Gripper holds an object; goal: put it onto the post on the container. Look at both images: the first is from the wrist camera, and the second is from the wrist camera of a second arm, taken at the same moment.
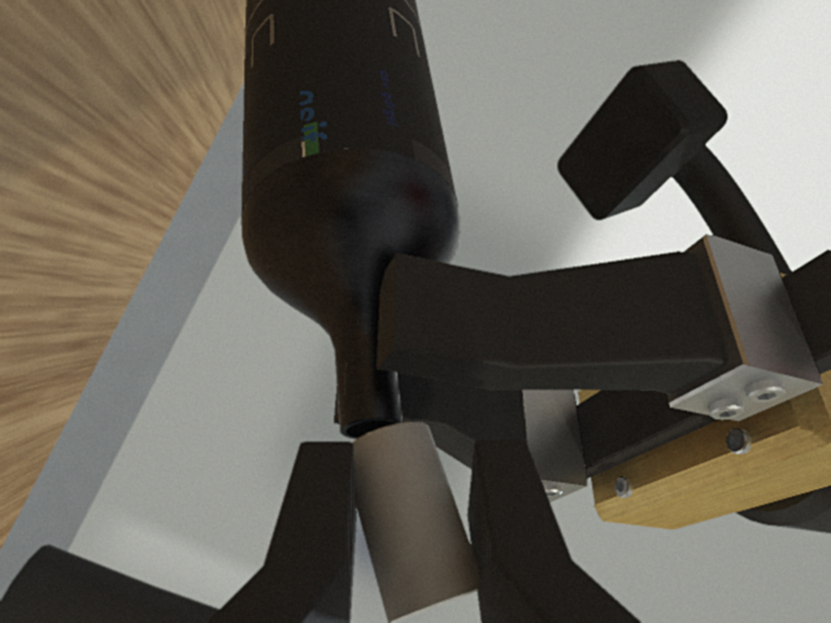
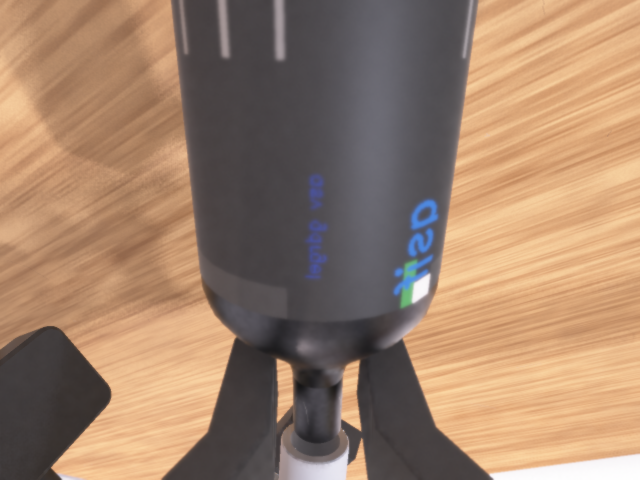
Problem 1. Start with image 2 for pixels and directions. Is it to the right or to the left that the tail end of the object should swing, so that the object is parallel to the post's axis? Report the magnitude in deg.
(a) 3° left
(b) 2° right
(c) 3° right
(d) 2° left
c

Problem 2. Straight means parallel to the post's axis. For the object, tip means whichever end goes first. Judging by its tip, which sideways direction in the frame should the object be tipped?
Left

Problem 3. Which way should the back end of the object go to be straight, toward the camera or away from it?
Away from the camera, by 11°.

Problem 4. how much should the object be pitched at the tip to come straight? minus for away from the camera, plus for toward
+11°

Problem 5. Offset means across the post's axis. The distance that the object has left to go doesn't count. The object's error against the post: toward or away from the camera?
Toward

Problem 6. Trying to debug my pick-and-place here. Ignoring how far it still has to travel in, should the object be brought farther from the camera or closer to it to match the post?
Farther
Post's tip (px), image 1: (371, 429)
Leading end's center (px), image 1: (385, 440)
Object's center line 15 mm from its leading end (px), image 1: (412, 525)
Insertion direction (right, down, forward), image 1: [-0.13, -0.86, 0.49]
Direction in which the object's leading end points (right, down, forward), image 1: [-0.31, -0.83, 0.46]
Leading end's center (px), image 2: (315, 439)
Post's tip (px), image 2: (317, 424)
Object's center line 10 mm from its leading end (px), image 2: (312, 475)
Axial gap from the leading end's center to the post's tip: 2.2 mm
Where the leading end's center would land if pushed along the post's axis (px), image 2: (315, 432)
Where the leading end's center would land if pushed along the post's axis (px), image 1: (384, 428)
